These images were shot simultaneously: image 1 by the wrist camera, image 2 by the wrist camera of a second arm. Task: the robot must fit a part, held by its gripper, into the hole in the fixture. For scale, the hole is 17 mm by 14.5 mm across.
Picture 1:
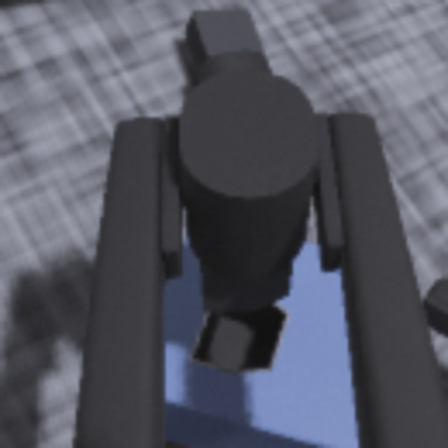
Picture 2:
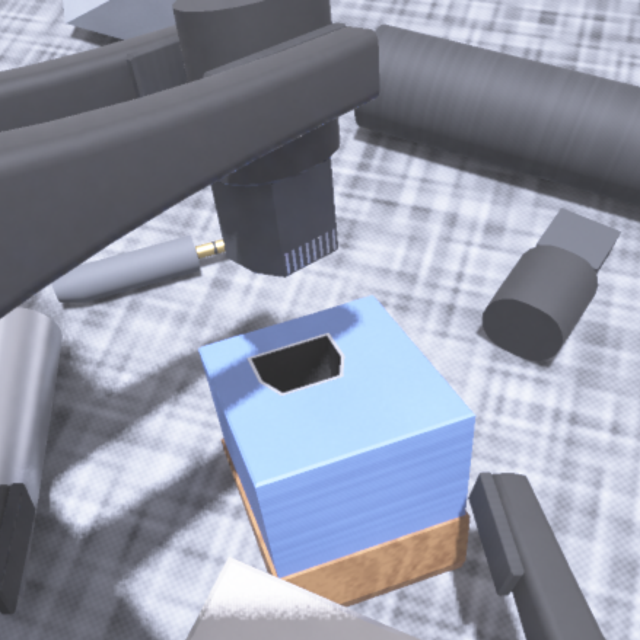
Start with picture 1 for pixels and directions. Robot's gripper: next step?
Twist the part 20.0° clockwise, as seen from its back end. Shift the part 0.7 mm closer to the camera. Then slide it straight in.
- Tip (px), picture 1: (244, 267)
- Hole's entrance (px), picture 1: (242, 330)
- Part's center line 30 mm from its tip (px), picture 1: (247, 159)
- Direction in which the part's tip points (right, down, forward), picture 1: [-0.04, 0.59, 0.81]
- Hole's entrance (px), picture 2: (299, 365)
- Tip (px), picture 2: (287, 252)
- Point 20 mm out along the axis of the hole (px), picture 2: (286, 272)
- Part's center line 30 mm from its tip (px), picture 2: (257, 47)
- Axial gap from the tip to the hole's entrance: 23.7 mm
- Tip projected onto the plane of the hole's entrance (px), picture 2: (303, 364)
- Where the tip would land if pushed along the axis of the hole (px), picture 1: (243, 327)
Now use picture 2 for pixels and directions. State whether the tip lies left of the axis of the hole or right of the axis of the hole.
Right
